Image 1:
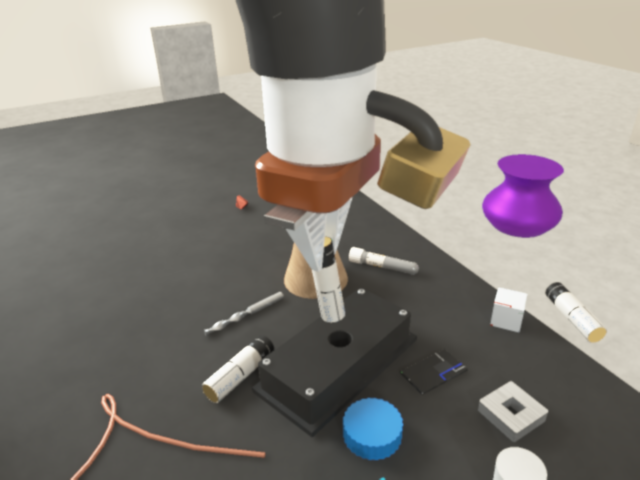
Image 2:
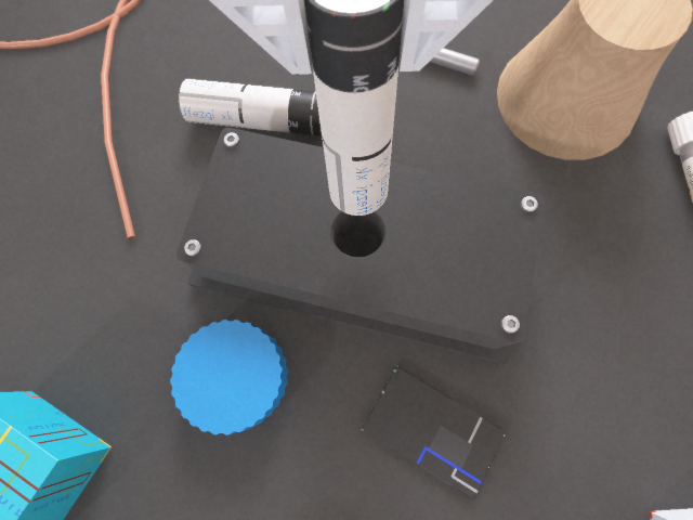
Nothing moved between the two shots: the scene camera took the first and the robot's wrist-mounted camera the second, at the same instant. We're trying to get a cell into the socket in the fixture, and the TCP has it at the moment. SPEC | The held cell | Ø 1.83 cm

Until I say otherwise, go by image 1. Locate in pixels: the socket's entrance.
(340, 338)

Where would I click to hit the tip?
(333, 315)

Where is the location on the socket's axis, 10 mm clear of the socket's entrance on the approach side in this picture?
(340, 329)

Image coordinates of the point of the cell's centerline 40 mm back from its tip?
(325, 271)

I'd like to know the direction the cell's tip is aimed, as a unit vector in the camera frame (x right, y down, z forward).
[0.16, 0.87, 0.47]

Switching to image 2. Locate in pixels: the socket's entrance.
(358, 231)

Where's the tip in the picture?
(358, 191)

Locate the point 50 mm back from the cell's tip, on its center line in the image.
(355, 54)

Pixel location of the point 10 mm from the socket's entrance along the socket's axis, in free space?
(358, 221)

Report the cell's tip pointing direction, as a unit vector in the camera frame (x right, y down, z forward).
[0.03, 0.40, 0.92]

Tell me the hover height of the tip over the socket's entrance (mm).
21.5 mm

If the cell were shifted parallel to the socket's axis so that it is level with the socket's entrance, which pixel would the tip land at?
(358, 216)

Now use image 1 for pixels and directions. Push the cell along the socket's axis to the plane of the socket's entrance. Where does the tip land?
(333, 336)

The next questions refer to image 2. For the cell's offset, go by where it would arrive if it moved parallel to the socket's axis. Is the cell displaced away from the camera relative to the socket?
Yes

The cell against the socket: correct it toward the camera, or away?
toward the camera

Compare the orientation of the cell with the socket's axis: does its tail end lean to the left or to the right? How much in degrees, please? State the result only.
Left, 1 degree

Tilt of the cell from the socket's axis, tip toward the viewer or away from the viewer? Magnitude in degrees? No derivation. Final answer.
Toward, 9 degrees

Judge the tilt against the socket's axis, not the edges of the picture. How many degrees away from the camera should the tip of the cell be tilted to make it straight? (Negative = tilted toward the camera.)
9°

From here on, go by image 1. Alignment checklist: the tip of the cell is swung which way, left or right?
right

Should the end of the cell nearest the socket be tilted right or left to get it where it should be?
left
